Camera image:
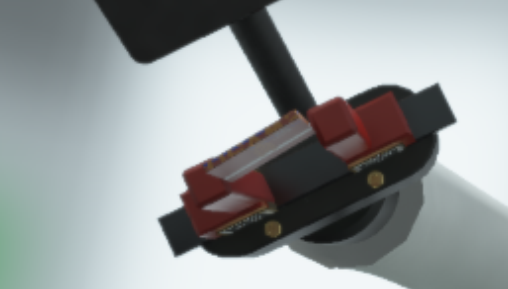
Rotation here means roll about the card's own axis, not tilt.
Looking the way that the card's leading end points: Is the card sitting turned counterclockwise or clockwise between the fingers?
Clockwise

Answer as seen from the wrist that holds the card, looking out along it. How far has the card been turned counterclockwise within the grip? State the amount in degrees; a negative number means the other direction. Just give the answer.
-5

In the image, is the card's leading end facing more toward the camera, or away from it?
Toward

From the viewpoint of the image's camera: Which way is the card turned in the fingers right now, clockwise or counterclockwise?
Counterclockwise
